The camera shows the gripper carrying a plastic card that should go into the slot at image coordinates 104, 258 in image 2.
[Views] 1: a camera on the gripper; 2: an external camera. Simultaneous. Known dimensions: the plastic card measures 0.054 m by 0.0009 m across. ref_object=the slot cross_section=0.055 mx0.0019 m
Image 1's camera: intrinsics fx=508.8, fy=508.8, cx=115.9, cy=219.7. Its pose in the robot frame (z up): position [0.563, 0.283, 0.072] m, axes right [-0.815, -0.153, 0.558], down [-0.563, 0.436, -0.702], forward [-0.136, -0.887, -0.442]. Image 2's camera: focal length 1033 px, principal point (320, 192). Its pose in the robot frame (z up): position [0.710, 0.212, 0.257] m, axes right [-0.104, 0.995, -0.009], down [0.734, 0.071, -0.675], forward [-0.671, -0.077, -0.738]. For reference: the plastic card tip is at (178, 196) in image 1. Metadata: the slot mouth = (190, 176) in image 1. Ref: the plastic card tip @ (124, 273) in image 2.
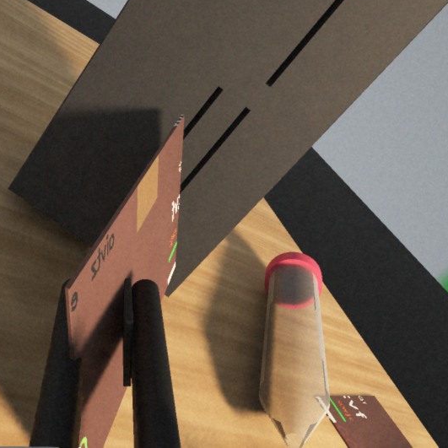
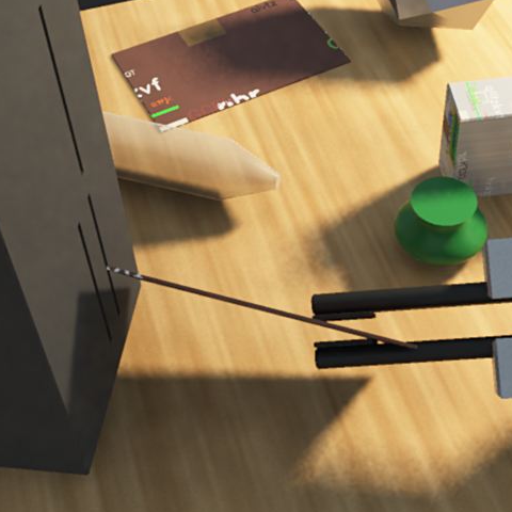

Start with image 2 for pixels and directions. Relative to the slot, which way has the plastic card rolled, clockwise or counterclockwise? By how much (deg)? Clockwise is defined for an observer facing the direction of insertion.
34 degrees counterclockwise
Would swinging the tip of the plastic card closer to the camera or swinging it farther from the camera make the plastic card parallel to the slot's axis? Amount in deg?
4 degrees farther
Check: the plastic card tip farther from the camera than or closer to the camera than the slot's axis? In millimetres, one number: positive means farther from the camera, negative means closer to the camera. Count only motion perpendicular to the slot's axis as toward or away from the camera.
5
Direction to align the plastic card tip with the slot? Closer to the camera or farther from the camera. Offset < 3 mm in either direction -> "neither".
closer
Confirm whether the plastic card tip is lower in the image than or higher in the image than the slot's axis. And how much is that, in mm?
4 mm lower
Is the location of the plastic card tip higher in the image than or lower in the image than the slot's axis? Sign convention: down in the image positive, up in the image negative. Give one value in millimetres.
4
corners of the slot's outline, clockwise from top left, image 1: (244, 108), (249, 111), (144, 236), (139, 233)
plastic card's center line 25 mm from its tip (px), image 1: (158, 236)
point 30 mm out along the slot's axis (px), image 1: (188, 216)
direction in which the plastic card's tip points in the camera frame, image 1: [0.32, -0.48, 0.82]
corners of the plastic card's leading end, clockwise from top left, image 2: (107, 266), (139, 276), (138, 279), (107, 269)
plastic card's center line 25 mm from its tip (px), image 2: (206, 294)
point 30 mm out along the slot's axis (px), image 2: (206, 266)
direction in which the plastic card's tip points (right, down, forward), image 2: [-0.97, -0.24, 0.03]
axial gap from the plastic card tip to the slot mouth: 5 mm
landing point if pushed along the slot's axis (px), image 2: (108, 272)
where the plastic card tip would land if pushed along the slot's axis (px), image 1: (178, 190)
